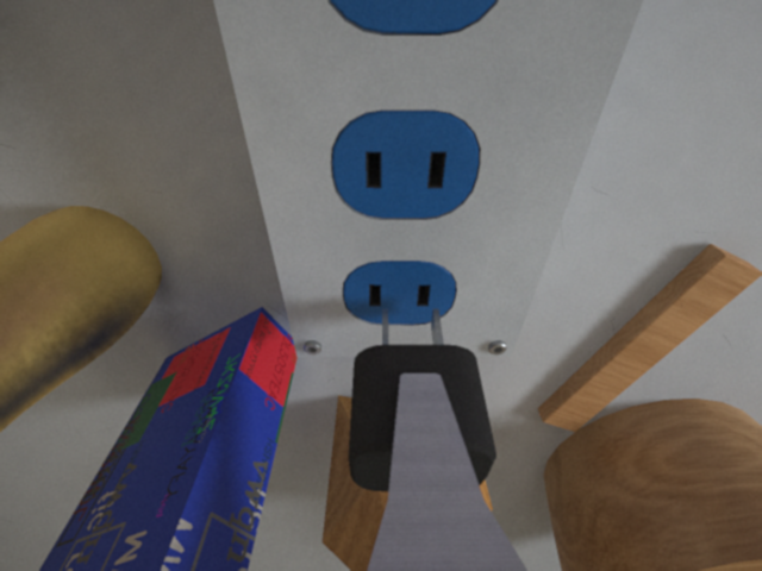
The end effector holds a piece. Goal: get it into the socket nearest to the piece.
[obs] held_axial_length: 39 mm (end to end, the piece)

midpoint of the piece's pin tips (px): (409, 315)
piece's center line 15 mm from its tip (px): (413, 364)
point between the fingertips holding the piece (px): (415, 412)
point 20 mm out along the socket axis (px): (402, 358)
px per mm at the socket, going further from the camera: 2.7
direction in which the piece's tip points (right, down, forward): [0.00, -0.69, 0.73]
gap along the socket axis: 5.2 mm
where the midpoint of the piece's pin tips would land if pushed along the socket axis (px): (408, 301)

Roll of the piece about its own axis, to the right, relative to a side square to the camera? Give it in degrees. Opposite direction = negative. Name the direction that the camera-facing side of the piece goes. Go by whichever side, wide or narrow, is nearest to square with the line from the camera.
6

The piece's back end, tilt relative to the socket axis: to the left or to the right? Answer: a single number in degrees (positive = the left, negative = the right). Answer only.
0

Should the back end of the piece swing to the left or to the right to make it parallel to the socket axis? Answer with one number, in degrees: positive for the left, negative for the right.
0

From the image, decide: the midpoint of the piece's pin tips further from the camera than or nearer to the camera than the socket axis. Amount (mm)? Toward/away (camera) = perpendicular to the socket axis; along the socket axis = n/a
further, 2.4 mm

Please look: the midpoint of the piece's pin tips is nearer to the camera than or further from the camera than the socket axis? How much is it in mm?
further, 2.4 mm

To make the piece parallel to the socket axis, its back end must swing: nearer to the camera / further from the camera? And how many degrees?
0°

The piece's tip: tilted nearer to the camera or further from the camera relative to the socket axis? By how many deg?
0°
